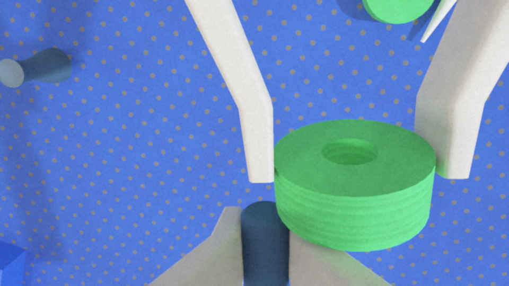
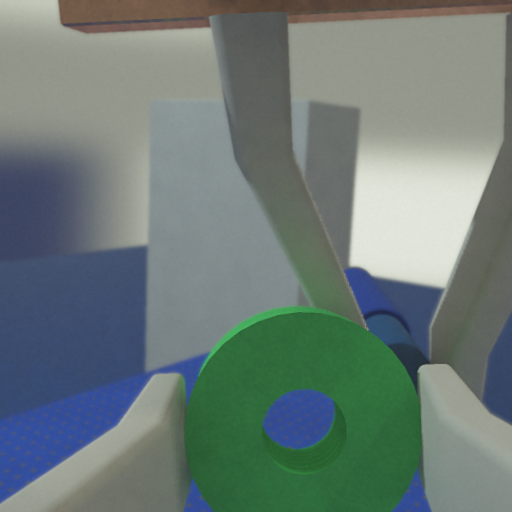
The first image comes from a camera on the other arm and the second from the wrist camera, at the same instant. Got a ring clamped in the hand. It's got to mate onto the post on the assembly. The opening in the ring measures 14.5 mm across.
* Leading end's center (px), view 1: [349, 200]
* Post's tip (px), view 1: [264, 210]
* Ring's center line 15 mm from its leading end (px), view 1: [349, 153]
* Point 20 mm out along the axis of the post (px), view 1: [263, 144]
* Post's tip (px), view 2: [417, 405]
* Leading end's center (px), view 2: [297, 411]
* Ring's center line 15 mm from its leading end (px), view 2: [304, 430]
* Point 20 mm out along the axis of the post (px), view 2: [439, 446]
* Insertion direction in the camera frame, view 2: [0.03, -0.12, 0.99]
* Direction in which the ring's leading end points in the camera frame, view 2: [-0.04, 0.01, 1.00]
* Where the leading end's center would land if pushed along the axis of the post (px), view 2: [297, 405]
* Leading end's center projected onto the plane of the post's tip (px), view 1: [348, 209]
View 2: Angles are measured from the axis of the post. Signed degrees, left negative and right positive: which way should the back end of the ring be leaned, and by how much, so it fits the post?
-6°
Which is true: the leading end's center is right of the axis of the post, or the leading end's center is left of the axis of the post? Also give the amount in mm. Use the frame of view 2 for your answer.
Left, 23 mm
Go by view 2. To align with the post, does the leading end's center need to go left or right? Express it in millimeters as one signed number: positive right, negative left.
23
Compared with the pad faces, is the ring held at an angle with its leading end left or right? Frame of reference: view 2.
Left
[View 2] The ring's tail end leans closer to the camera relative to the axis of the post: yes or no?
Yes
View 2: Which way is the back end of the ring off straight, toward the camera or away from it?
Toward the camera, by 6°.
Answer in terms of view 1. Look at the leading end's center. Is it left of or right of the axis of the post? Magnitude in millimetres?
Right, 24 mm
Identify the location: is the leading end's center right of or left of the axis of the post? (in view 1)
Right
